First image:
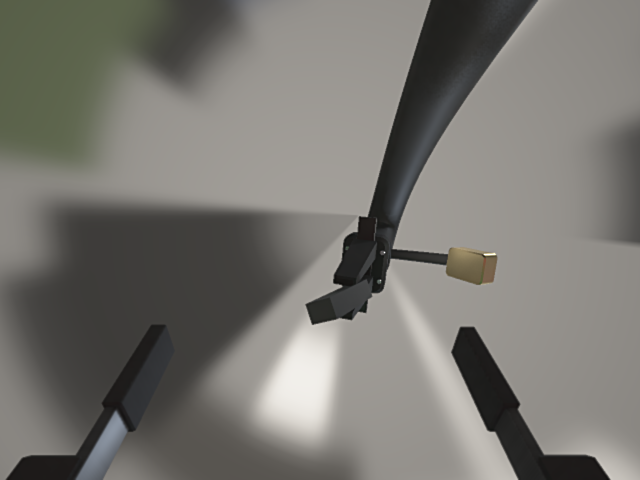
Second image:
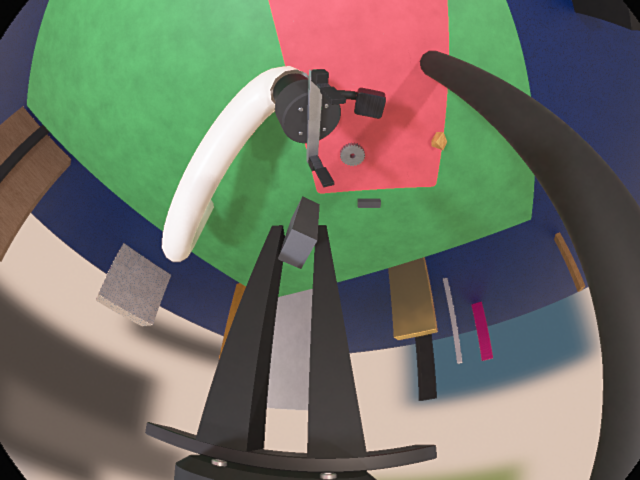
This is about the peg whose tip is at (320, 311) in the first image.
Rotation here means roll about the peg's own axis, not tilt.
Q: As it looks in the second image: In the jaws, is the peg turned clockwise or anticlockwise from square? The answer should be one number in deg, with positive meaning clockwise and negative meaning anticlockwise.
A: 27.2
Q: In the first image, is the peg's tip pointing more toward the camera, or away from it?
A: Toward
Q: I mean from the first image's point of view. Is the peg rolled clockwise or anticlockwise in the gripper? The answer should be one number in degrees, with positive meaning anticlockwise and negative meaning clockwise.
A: 27.2
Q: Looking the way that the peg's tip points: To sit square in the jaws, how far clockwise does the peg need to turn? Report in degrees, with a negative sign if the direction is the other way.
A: -27.2
